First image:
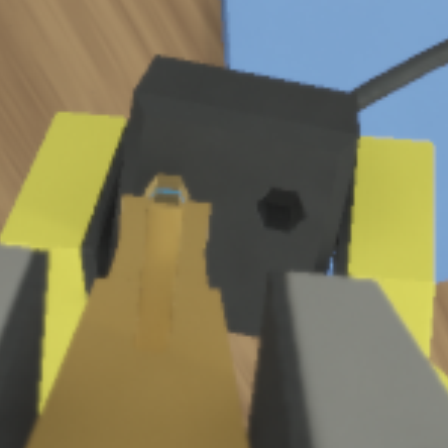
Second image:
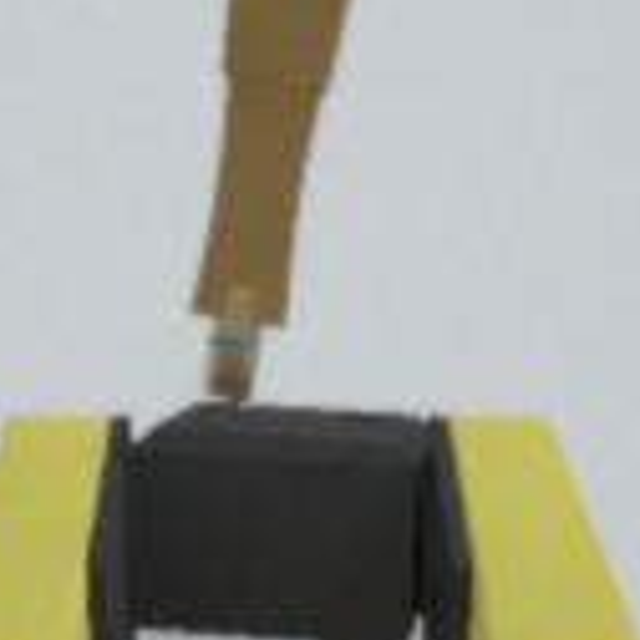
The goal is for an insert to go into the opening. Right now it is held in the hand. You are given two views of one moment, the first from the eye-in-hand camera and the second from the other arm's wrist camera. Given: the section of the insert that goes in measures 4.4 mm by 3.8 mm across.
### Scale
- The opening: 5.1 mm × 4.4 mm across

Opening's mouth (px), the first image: (280, 210)
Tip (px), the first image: (167, 192)
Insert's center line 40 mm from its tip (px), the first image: (144, 412)
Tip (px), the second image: (225, 397)
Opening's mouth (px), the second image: (357, 419)
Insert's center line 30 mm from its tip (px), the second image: (280, 56)
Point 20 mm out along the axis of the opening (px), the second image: (368, 186)
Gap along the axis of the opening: 1.2 mm
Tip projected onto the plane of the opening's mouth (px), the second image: (225, 410)
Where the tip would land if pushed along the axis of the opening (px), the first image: (169, 188)
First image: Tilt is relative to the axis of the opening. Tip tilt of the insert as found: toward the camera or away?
As found, the tip is tilted 2.9° away from the camera.
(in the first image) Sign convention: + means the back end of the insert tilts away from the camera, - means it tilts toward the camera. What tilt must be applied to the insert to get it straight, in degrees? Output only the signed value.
+2.9
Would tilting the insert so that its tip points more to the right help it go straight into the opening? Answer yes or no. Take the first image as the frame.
yes
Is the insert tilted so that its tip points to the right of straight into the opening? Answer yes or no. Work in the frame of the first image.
no
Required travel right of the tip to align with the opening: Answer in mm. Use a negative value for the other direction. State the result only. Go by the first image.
11.5
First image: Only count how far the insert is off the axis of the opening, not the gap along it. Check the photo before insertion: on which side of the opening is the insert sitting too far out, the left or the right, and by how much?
The left, 11.5 mm
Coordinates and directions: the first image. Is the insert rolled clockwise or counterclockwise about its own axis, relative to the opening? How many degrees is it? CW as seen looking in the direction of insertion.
Counterclockwise, 3.5°
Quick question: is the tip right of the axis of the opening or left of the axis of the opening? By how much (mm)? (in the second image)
Left, 11.4 mm
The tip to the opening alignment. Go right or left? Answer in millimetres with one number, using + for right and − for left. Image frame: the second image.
11.4
